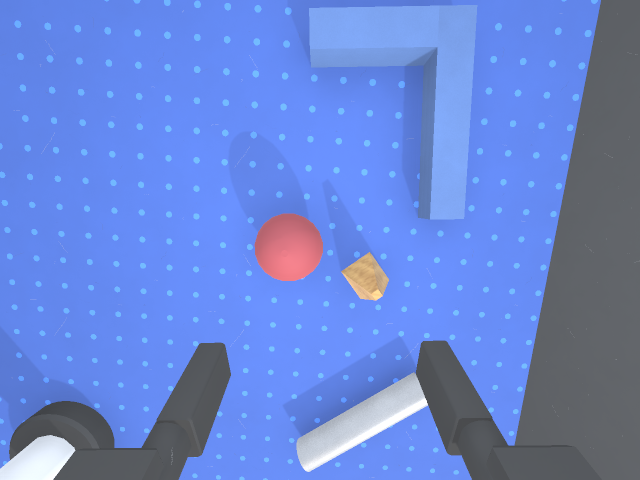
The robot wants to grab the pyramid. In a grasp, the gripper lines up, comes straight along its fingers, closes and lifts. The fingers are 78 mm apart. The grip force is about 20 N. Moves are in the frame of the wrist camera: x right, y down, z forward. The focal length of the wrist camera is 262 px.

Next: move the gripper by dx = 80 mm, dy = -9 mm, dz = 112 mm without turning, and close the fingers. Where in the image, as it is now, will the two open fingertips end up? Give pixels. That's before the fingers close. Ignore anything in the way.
[370, 287] and [463, 286]

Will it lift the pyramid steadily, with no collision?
No.

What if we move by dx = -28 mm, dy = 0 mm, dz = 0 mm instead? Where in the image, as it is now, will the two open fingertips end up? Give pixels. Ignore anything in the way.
[161, 359] and [350, 357]

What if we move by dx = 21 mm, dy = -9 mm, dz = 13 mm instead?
[283, 327] and [452, 326]
